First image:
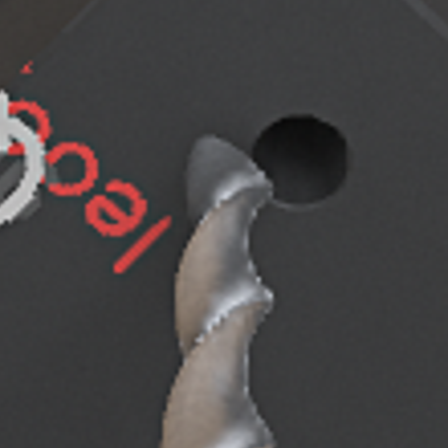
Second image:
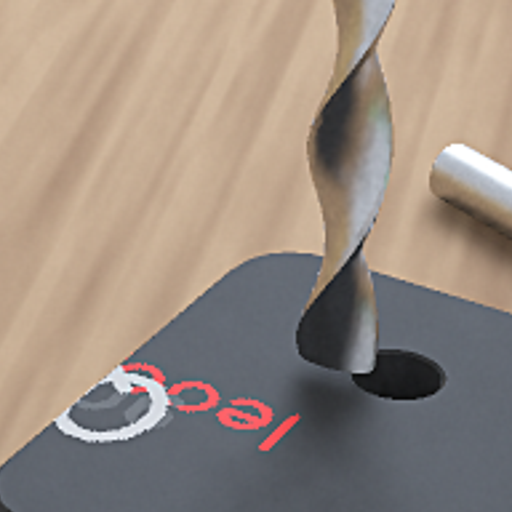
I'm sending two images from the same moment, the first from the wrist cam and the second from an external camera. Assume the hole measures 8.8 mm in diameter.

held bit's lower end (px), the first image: (230, 166)
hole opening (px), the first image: (300, 162)
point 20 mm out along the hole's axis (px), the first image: (311, 272)
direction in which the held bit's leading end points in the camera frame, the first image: [0.03, -0.26, 0.96]
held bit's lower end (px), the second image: (335, 360)
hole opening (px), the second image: (397, 374)
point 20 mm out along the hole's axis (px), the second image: (420, 184)
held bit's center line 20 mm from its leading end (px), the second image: (348, 167)
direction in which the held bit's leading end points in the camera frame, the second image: [-0.02, 0.79, 0.62]
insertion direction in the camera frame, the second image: [-0.06, 0.78, 0.62]
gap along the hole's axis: 1.9 mm
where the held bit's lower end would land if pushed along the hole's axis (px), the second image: (333, 377)
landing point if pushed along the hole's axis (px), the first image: (230, 157)
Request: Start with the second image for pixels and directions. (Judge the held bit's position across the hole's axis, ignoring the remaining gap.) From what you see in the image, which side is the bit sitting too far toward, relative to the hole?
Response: The left
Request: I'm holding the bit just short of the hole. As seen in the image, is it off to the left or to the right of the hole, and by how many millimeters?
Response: To the left, 6.0 mm
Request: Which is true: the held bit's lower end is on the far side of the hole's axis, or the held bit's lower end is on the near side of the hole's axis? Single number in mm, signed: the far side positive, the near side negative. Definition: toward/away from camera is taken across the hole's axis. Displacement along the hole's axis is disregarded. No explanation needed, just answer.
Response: -1.8
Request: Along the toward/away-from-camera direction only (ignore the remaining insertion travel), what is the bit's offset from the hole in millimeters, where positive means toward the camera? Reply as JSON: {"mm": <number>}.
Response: {"mm": 1.8}
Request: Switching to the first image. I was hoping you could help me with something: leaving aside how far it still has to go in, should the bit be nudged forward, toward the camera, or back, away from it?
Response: back
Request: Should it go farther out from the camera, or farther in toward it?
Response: Farther out from the camera, 0.9 mm.
